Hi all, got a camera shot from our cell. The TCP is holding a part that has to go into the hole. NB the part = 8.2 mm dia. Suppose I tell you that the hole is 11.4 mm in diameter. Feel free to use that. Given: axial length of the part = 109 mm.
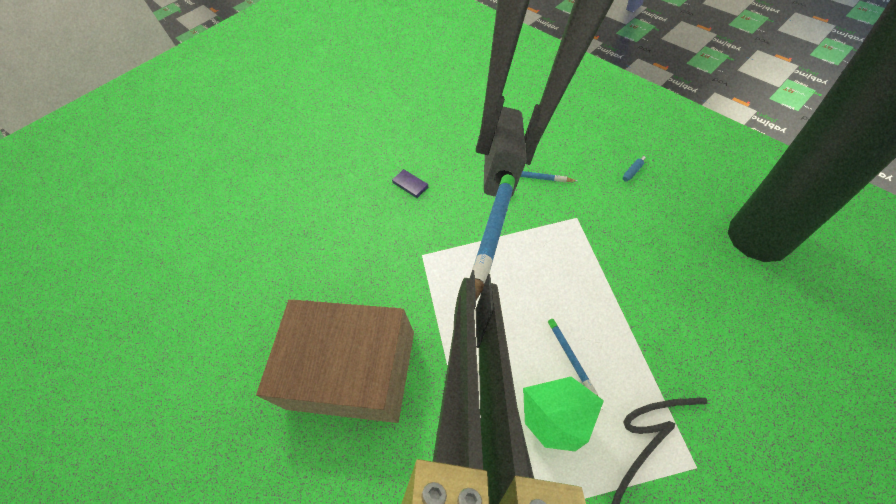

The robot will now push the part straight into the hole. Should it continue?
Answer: No. Tilt the part's rear end 10° right and 5° to the far side, pivoting on its leading end. Shift the part 2.7 mm left and 5.9 mm to the far side. Then push it straight in.
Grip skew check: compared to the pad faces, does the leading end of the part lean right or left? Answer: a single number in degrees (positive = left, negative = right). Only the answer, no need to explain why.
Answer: -11
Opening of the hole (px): [503, 178]
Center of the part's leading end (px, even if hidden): [508, 179]
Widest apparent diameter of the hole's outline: 18 px
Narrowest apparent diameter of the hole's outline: 15 px
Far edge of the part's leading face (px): [508, 184]
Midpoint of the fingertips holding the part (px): [474, 290]
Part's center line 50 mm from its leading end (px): [493, 228]
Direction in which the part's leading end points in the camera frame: [0.25, -0.63, 0.73]
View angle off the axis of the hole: 34°
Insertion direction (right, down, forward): [0.08, -0.70, 0.71]
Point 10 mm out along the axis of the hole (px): [504, 187]
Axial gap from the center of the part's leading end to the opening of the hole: 10.6 mm
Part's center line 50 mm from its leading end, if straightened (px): [510, 234]
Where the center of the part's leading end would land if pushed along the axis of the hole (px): [508, 170]
